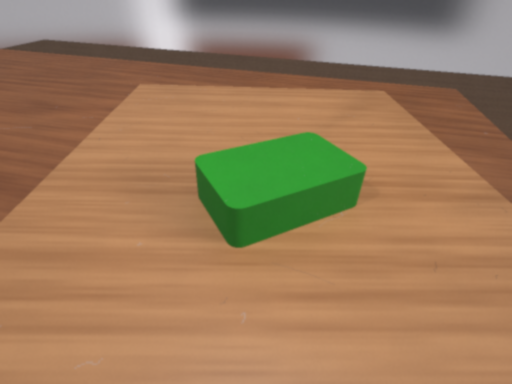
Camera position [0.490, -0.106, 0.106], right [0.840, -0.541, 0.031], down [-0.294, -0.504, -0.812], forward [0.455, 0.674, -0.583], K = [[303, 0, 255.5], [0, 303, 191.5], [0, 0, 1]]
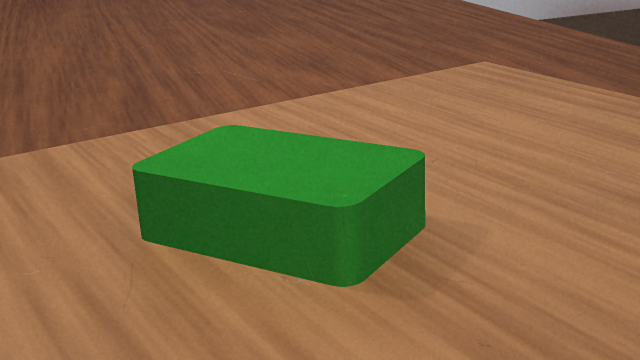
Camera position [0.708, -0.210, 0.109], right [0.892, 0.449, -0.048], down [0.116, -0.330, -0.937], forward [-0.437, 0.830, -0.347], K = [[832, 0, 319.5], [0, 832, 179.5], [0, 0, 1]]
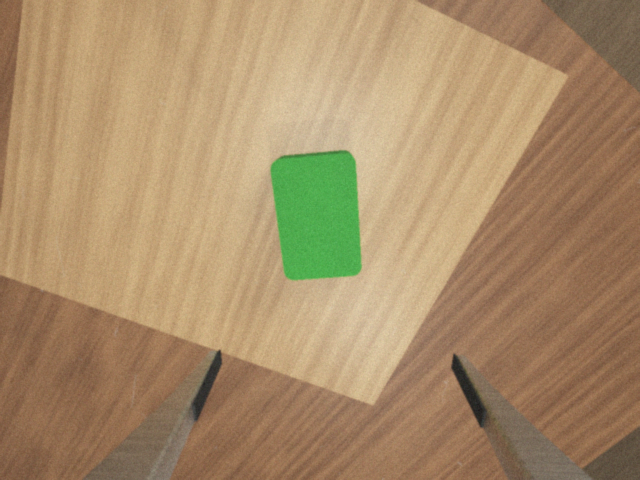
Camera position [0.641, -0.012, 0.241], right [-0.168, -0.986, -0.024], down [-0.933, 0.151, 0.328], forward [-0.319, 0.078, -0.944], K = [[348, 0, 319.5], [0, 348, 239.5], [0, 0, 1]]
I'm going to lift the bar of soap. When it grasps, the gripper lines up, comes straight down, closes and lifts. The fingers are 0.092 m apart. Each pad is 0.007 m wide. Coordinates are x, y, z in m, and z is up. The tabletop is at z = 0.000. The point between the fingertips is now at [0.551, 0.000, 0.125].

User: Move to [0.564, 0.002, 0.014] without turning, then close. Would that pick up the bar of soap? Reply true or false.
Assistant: true

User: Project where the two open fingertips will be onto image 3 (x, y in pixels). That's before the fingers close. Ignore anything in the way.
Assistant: [260, 238] and [394, 239]

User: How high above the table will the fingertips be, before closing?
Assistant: 0.014 m

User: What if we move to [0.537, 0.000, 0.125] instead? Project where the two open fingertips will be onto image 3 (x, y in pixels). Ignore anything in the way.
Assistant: [230, 385] and [453, 389]

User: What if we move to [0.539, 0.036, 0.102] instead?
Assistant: [170, 356] and [360, 359]

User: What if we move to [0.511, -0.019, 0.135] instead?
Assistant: [285, 447] and [513, 452]

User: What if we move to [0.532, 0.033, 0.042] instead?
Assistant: [216, 305] and [358, 307]
